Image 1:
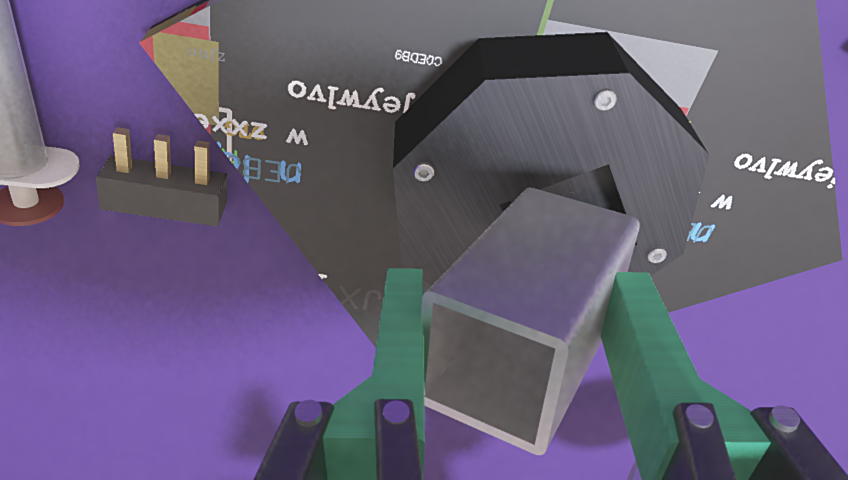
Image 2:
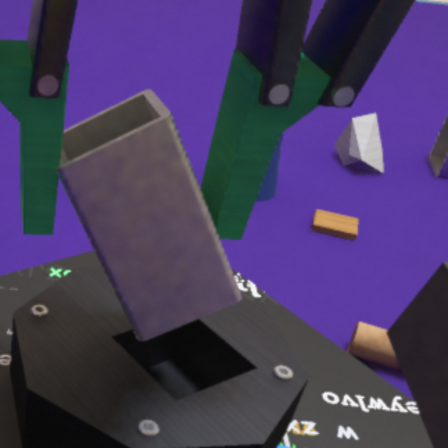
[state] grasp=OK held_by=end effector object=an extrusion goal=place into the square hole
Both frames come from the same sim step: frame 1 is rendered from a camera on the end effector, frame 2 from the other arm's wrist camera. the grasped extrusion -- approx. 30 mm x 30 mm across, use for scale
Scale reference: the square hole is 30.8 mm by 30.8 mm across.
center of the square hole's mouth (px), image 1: (570, 225)
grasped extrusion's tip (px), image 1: (570, 252)
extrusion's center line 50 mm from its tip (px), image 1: (493, 362)
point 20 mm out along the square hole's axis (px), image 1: (583, 273)
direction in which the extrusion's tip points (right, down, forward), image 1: [0.48, -0.43, 0.76]
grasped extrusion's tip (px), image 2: (178, 296)
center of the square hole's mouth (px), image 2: (183, 351)
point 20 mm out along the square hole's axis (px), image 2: (197, 297)
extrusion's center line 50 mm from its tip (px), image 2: (111, 142)
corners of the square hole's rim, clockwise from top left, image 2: (110, 336), (188, 310), (258, 368), (176, 400)
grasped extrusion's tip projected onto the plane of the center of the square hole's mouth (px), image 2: (167, 342)
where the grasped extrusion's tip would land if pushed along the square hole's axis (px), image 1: (559, 212)
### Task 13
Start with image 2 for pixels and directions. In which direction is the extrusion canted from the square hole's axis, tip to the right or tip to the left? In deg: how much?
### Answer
right, 30°
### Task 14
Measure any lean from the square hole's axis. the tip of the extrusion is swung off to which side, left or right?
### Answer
right
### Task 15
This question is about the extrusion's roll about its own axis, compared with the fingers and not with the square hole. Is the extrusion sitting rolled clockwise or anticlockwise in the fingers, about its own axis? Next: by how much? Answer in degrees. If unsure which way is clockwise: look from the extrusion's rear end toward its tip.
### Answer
clockwise, 2°
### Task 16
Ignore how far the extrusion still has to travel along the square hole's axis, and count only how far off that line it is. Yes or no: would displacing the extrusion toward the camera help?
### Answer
Yes
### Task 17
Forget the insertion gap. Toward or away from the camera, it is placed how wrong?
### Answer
Too far away from the camera
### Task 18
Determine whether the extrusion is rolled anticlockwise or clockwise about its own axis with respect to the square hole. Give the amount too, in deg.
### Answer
clockwise, 27°
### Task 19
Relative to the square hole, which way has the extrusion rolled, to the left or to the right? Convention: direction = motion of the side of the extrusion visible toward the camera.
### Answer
left
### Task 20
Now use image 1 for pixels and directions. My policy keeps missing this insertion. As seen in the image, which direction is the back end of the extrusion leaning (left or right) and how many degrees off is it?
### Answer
Left, 24 degrees
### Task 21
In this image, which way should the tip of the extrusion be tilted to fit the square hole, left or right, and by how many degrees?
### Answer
Left, 24 degrees
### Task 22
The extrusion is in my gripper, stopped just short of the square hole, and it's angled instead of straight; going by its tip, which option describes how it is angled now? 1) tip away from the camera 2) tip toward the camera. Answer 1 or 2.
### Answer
1
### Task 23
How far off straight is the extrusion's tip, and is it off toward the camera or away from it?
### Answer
20°, away from the camera
